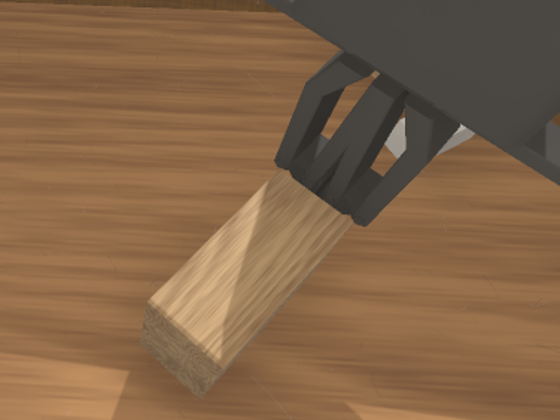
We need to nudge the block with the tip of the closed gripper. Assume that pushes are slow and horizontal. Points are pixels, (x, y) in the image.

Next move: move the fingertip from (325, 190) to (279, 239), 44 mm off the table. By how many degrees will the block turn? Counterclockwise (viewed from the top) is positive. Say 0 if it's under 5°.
0
